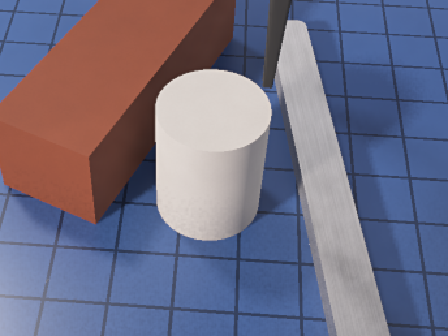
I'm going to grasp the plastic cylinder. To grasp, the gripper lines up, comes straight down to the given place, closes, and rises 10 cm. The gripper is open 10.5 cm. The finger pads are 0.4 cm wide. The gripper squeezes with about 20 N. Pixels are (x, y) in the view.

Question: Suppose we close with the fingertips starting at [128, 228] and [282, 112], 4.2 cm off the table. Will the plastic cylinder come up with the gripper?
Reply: Yes.
